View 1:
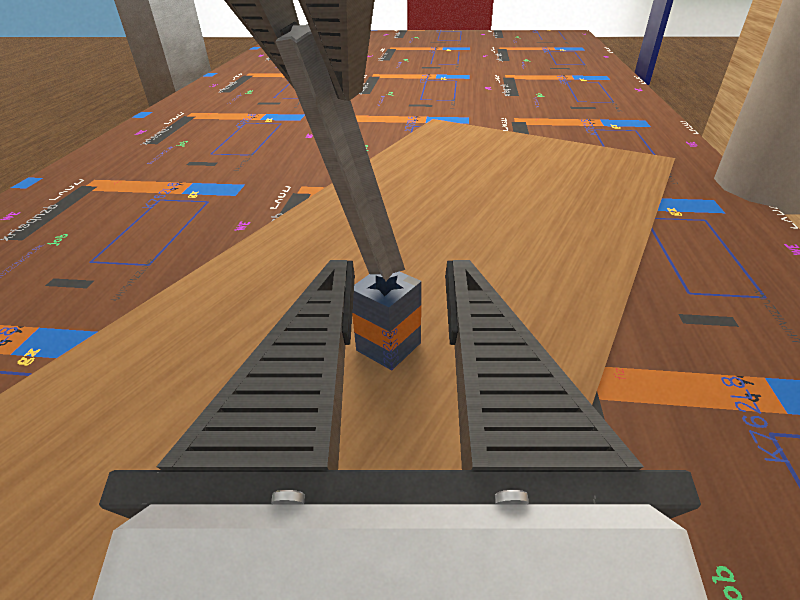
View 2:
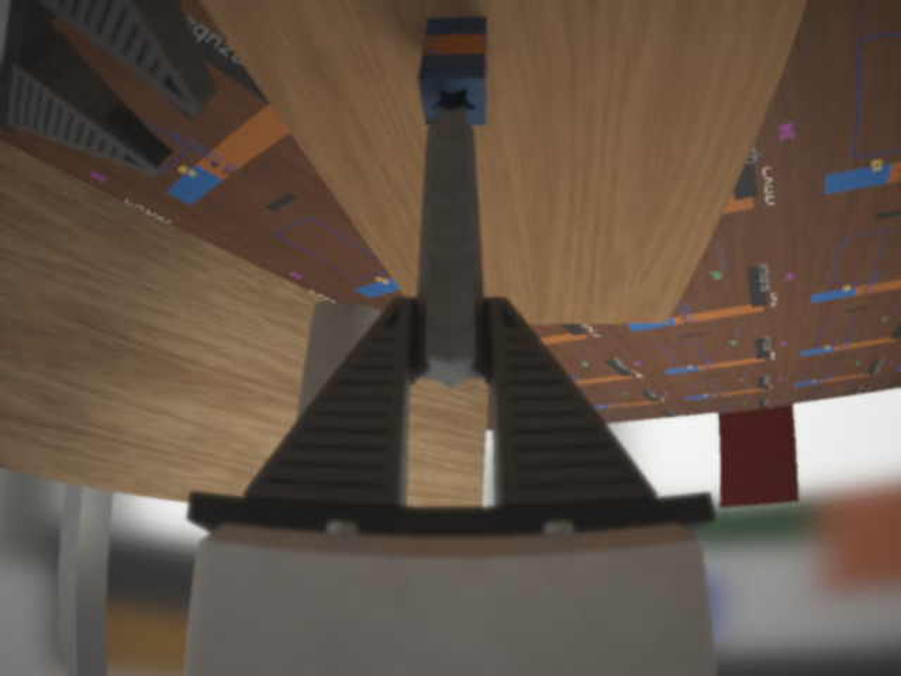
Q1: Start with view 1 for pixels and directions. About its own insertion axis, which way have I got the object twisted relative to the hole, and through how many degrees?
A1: Clockwise, through 3.7 degrees.
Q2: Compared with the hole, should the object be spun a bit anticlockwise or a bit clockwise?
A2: anticlockwise
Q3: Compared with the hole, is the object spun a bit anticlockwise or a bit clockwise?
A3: clockwise
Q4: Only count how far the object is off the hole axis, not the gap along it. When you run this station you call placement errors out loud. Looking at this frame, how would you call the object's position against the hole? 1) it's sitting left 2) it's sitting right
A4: 2
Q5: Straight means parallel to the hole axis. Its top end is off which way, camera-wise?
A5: Toward the camera.
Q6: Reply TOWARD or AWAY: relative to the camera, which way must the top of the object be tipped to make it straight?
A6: AWAY
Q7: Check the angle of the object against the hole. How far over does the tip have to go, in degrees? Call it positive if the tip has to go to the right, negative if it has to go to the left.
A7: -12.9°
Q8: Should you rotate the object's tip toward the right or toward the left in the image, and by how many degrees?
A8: Toward the left, 12.9°
